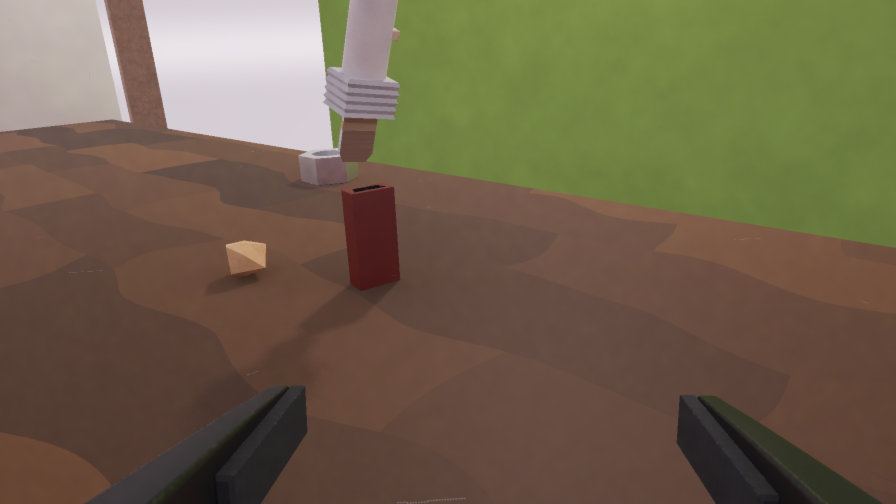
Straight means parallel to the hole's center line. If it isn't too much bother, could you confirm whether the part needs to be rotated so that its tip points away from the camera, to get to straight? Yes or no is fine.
No
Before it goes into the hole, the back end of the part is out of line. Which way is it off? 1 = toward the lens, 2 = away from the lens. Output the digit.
1
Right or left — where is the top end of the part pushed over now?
It is pushed over to the right.
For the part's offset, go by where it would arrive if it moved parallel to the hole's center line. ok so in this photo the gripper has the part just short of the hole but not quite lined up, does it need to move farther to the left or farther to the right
farther to the right
